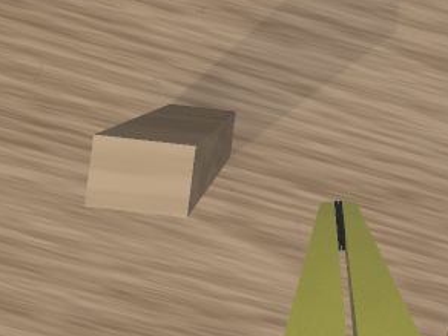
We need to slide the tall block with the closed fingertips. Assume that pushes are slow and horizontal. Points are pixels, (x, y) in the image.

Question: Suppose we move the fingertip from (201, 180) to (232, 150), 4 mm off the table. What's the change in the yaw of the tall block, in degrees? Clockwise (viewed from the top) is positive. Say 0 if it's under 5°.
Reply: -16
